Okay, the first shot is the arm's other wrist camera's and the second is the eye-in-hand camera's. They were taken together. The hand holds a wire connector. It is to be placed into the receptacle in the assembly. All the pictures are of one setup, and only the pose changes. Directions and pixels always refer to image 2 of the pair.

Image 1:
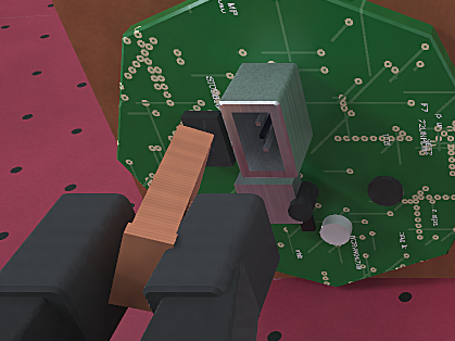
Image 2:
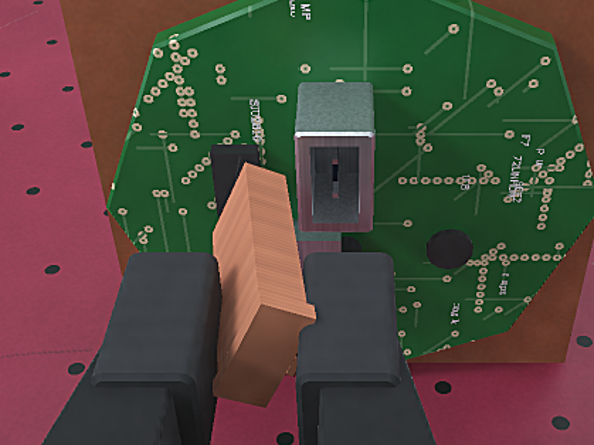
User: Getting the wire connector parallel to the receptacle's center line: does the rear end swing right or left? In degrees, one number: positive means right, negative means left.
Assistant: -7.9

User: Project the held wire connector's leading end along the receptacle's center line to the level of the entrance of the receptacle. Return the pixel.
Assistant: (249, 192)

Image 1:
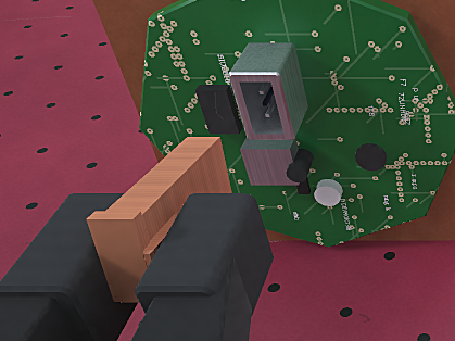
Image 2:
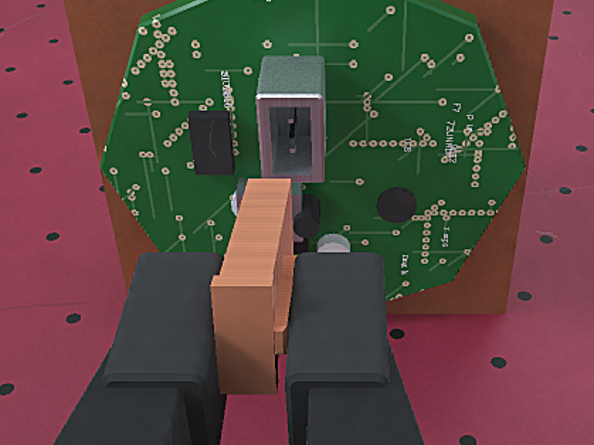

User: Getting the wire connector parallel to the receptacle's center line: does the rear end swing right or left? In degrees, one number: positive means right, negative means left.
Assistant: 2.3

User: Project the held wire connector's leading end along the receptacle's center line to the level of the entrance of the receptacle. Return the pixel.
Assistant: (282, 122)

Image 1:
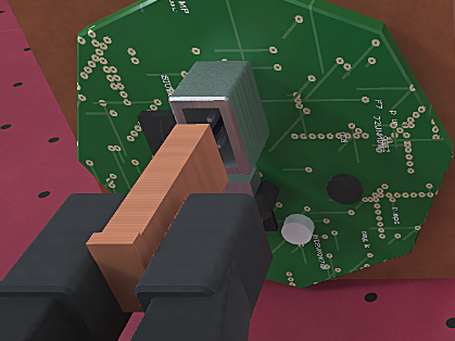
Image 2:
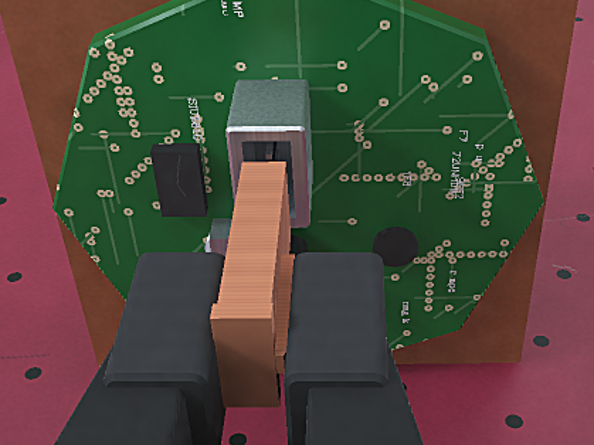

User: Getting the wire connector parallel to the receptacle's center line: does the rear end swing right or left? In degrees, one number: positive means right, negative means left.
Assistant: 0.2

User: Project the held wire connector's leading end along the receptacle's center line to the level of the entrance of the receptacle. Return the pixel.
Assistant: (269, 182)

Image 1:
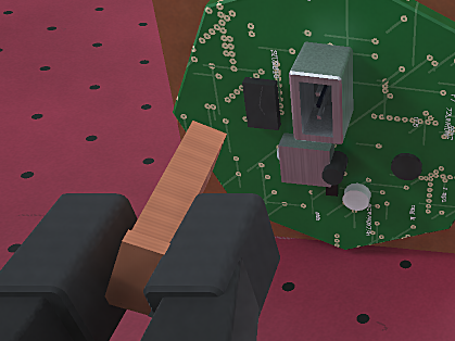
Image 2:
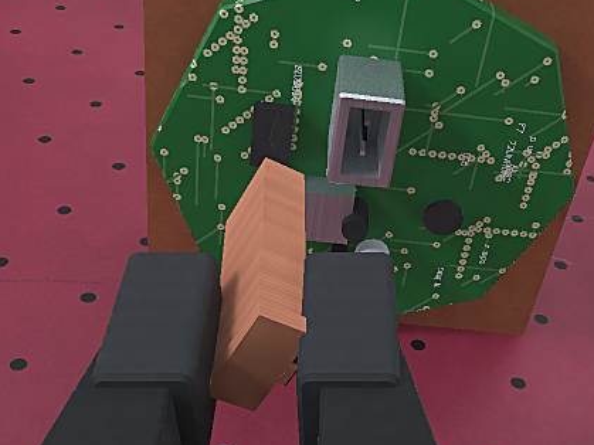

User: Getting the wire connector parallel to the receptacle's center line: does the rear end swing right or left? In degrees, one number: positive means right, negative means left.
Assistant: -2.8

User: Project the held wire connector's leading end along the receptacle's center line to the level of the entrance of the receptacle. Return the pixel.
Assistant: (276, 107)
